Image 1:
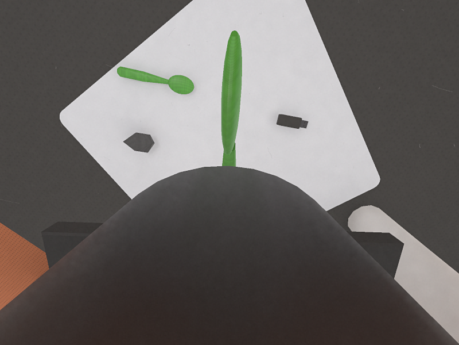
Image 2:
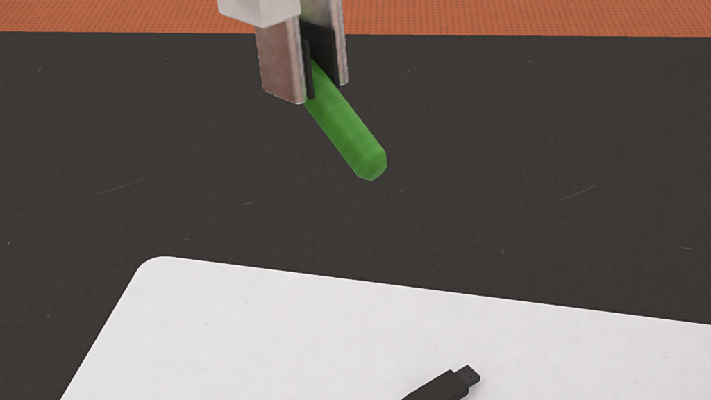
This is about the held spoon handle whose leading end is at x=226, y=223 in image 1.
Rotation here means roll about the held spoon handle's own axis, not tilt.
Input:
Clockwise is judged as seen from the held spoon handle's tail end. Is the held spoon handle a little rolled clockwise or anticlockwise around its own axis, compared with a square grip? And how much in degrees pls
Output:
5° clockwise
